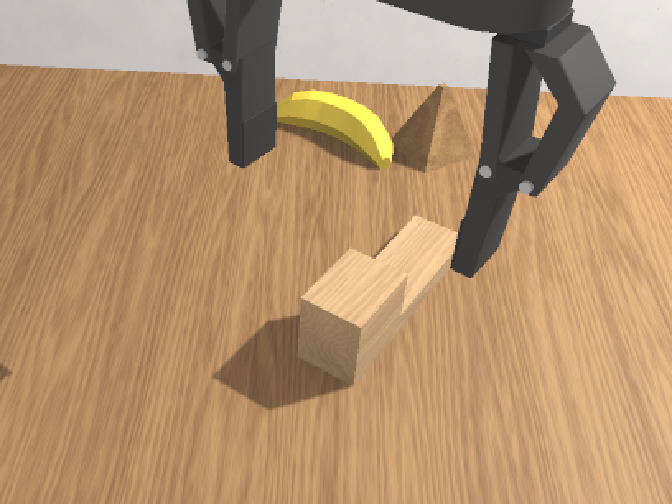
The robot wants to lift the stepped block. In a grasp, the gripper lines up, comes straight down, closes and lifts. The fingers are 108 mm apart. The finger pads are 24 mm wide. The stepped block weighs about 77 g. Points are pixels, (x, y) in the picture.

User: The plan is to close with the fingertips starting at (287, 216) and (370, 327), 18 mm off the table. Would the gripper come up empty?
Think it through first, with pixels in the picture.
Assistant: Way in: a finger hits the stepped block at (395, 286).
Answer: Yes.
